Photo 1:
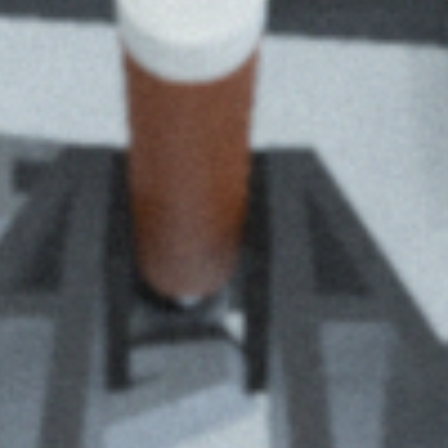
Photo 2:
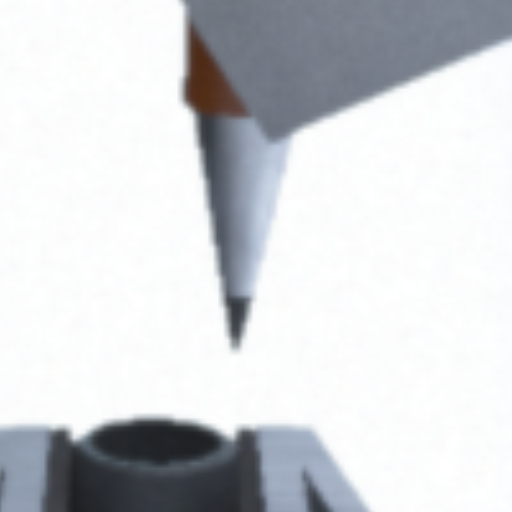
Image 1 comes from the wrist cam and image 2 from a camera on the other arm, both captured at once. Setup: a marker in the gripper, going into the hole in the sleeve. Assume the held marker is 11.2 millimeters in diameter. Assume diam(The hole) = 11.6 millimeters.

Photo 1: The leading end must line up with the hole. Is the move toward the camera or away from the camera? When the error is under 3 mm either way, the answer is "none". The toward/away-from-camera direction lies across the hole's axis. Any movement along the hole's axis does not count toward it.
Away
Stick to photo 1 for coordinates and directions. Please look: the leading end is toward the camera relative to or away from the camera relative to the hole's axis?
Toward
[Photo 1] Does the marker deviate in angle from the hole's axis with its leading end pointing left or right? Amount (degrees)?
0°
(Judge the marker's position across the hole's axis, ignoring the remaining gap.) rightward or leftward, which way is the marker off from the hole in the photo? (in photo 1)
rightward
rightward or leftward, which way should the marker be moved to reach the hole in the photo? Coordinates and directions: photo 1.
leftward
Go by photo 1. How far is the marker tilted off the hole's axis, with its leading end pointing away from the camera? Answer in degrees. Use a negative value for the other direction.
1
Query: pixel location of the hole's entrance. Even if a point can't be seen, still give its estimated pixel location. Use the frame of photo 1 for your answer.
(173, 268)
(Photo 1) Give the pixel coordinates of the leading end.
(187, 302)
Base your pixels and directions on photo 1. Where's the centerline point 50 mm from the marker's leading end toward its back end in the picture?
(189, 150)
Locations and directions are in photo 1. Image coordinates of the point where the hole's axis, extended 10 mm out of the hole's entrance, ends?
(173, 242)
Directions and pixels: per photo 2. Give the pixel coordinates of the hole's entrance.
(155, 440)
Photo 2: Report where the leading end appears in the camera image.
(235, 351)
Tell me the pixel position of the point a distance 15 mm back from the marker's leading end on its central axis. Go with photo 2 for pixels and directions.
(242, 182)
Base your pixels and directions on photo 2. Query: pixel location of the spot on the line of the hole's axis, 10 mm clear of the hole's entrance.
(158, 329)
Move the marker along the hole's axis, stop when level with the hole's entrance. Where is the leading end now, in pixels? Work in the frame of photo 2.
(233, 436)
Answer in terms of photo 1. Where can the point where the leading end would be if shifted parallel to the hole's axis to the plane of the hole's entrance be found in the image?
(187, 321)
